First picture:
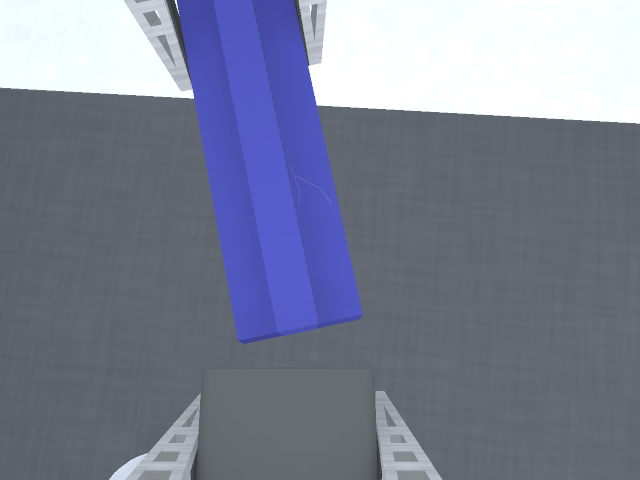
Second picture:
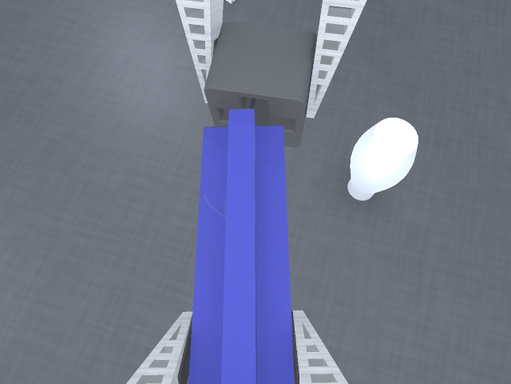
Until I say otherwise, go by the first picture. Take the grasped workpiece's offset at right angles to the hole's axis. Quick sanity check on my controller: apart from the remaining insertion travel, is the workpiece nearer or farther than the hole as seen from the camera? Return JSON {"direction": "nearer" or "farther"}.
{"direction": "nearer"}

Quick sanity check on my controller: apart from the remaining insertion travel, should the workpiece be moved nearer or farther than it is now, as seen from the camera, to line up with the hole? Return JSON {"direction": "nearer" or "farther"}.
{"direction": "farther"}

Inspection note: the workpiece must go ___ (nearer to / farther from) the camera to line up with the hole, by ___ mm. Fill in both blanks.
Farther from, 6.9 mm

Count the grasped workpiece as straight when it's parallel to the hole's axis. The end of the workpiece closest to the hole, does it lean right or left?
It leans right.

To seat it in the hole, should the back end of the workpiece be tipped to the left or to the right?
right

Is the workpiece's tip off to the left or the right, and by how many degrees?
The right, 12°

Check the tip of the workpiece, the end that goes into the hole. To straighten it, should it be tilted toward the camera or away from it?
Toward the camera

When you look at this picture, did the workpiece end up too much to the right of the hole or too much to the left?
right
